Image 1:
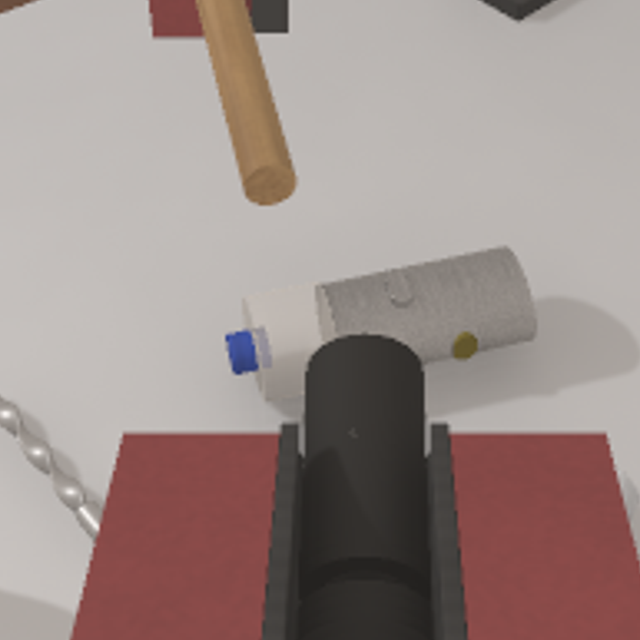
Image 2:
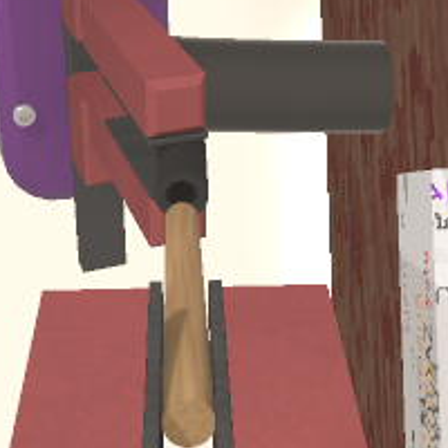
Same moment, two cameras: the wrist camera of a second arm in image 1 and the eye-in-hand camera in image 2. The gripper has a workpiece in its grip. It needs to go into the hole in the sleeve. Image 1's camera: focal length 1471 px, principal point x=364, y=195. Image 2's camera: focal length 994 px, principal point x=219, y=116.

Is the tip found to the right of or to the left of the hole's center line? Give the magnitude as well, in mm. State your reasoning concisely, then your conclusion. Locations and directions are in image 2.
Tip at x=182, y=218, hole at x=181, y=195
Gap along the axis ≈ 19.9 mm
Pushed straight in, it lands at x=181, y=152
Its miss has a component of 0.0 px to the left
Scale that way ≈ 6.36 px/mm
Offset = 0.0 / 6.36 = 0.0 mm
Final answer: 0.0 mm
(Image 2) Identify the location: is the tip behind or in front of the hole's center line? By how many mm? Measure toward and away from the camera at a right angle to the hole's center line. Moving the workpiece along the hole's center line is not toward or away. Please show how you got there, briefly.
Image 2: tip at x=182, y=218, hole at x=181, y=195
Image 1: tip at x=270, y=185, hole at x=364, y=372
Let g be the gap along the axis, d the offset away from image 2's camera, and s the offset to the right in image 2
s ≈ 0.0 mm
In image 2 it looks 3.1 mm out along the axis: 0.49 g + 0.87 d = 3.1
In image 1 it looks 15.4 mm out along the axis: 0.77 g - 0.64 s = 15.4
Solving: g = 20.0 mm, d = -7.7 mm
Final answer: 7.7 mm in front
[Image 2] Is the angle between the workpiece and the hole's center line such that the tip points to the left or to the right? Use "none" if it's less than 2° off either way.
none
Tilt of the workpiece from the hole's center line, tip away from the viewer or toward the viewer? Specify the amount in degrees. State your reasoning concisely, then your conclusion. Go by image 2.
If it were straight, the workpiece would be seen about 31° from end-on
It's seen about 18° from end-on
Its back end leans 31 - 18 = 13° toward the viewer, so its tip points away from the viewer
Final answer: 13° away
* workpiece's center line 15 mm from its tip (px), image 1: x=240, y=74
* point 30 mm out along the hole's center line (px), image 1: x=364, y=106
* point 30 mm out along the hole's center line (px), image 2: x=183, y=308
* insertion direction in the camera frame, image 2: [-0.04, -0.42, 0.91]
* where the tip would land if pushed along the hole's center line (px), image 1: x=257, y=373
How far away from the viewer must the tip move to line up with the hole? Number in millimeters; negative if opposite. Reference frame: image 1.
-0.4
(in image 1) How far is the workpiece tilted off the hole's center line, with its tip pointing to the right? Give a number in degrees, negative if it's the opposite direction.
13
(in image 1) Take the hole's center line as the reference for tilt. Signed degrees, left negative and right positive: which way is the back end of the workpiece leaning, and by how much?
-13°
